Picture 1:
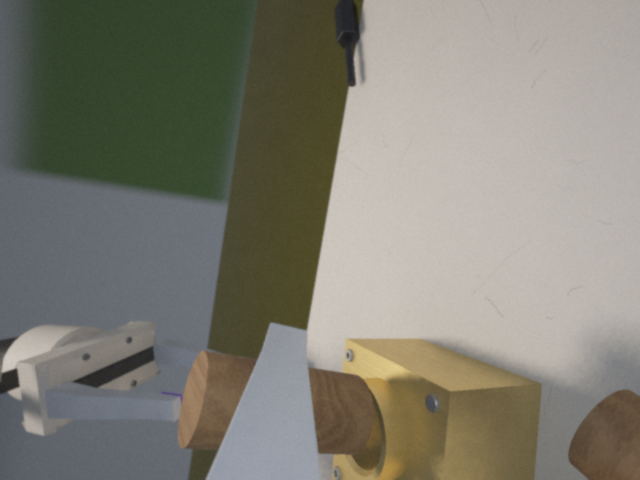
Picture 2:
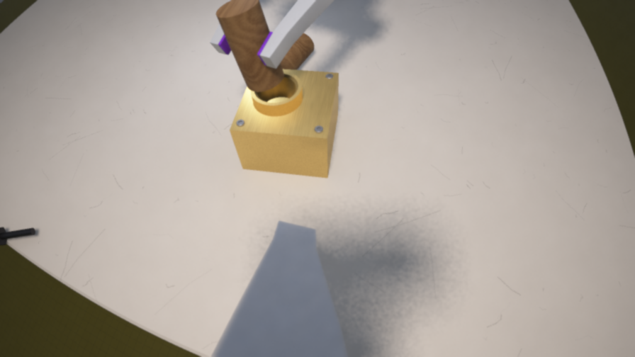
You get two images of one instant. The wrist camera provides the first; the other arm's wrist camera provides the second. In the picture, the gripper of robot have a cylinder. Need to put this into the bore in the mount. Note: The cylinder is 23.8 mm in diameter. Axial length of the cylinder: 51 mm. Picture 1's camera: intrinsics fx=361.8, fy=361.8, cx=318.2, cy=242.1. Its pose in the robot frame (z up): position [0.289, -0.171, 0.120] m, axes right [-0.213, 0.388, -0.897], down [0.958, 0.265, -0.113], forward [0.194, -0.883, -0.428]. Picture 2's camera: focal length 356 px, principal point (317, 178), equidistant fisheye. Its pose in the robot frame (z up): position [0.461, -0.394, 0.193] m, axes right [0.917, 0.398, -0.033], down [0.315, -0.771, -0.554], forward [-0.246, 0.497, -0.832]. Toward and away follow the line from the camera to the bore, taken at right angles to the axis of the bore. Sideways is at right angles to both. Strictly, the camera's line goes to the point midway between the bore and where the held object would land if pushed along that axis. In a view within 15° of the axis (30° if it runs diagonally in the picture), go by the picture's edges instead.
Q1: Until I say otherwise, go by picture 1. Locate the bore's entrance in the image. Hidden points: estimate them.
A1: (357, 429)

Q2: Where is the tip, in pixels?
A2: (350, 412)

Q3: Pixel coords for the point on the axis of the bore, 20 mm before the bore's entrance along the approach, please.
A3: (303, 435)

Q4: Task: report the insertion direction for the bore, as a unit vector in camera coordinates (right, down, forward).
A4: [0.90, 0.11, 0.43]

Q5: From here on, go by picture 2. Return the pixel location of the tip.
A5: (265, 79)

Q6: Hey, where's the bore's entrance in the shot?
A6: (276, 87)

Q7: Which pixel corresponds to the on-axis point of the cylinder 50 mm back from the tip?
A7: (237, 8)

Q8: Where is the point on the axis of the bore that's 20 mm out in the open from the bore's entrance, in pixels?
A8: (272, 61)

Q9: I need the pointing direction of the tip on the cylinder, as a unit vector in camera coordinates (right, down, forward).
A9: [0.20, 0.58, 0.79]

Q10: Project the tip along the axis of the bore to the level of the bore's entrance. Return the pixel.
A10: (266, 84)

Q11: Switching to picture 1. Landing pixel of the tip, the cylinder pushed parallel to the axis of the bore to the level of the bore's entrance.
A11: (362, 411)

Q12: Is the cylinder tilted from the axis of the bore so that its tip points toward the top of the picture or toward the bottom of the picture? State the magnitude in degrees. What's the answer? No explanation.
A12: down, 8°

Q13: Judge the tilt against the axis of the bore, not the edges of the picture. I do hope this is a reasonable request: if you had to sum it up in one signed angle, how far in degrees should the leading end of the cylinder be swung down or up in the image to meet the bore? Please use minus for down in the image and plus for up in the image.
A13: +8°

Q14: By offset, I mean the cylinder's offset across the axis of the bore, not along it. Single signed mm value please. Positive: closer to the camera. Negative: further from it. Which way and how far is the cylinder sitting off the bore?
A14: 5

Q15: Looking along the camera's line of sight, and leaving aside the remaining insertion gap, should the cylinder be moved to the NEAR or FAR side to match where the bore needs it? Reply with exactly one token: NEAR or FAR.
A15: FAR

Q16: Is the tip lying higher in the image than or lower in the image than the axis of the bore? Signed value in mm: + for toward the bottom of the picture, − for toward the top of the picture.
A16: -5

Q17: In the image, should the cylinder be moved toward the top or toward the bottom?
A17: Bottom

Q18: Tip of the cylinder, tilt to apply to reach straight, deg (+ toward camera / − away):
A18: 6°
